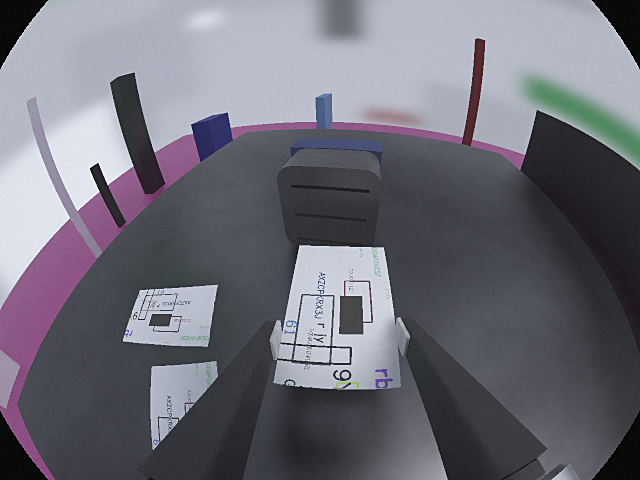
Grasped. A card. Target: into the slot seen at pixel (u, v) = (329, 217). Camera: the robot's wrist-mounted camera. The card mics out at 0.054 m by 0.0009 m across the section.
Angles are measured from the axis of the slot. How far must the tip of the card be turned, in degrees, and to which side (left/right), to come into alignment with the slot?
7 degrees, right

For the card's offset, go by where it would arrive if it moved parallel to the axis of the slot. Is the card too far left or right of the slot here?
right

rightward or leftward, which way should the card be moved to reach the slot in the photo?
leftward

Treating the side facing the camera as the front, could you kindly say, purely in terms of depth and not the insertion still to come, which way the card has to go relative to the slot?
Toward the back

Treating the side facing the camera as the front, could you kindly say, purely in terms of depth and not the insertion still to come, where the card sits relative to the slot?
In front of it
